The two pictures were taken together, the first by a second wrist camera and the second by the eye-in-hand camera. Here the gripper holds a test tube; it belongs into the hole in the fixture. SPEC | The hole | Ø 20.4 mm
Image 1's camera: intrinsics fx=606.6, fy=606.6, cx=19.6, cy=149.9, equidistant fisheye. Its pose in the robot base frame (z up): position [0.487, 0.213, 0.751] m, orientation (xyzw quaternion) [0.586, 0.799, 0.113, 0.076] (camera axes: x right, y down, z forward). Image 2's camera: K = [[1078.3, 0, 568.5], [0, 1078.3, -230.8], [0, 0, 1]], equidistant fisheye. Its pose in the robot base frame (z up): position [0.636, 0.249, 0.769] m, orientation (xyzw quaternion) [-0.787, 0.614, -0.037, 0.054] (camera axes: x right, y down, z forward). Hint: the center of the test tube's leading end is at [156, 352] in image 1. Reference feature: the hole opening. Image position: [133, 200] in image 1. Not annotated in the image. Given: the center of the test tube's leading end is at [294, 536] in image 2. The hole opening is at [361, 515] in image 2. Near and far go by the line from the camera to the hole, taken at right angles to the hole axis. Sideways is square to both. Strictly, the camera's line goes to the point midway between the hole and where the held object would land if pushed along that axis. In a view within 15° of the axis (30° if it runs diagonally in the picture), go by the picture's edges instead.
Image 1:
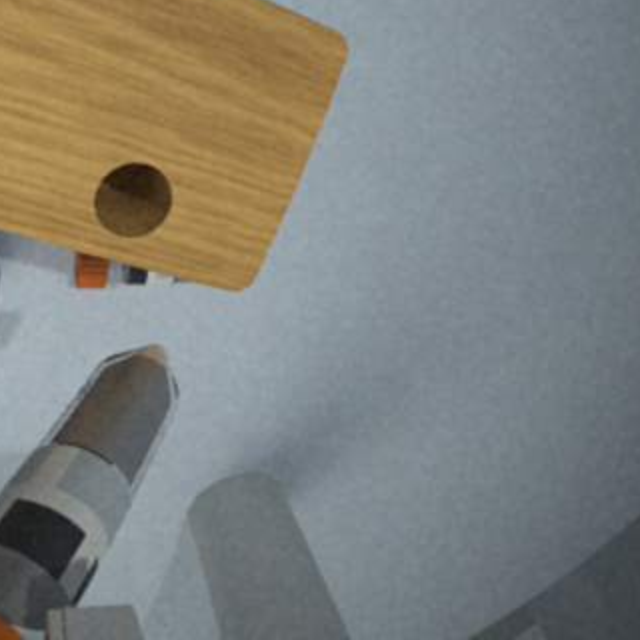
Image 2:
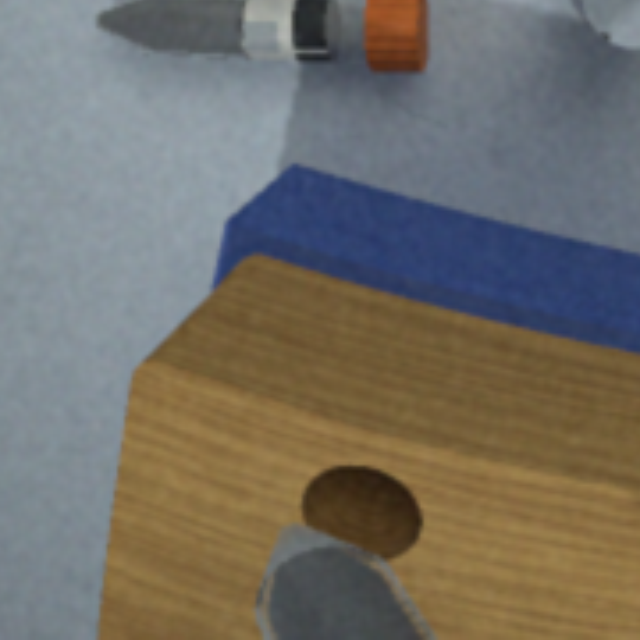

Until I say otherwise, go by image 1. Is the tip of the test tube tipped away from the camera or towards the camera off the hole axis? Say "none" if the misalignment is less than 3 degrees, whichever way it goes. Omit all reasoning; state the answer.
away

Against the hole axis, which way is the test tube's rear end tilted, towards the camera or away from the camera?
towards

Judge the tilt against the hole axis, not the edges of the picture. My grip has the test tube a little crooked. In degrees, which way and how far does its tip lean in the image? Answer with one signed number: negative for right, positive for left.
-24°

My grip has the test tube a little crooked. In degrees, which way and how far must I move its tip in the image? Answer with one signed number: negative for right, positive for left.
24°

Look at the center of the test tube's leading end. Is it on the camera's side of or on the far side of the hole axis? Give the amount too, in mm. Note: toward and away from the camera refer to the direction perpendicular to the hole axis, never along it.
17.7 mm to the far side

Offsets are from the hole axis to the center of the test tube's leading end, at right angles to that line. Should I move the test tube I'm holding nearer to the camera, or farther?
I should move it nearer.

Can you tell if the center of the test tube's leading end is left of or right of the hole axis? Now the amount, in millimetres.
9.1 mm left
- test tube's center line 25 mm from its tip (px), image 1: [118, 419]
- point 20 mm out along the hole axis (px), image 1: [150, 232]
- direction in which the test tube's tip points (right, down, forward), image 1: [0.46, -0.19, 0.87]
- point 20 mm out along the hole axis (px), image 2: [337, 579]
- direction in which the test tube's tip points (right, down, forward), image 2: [-0.46, 0.10, 0.88]
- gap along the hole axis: 38.3 mm
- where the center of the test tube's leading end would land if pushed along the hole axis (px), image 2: [350, 414]
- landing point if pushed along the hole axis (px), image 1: [126, 271]

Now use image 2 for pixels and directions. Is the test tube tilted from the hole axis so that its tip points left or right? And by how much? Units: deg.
26 degrees left

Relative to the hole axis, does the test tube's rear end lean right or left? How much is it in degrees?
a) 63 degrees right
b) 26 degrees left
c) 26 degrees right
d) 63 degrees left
c
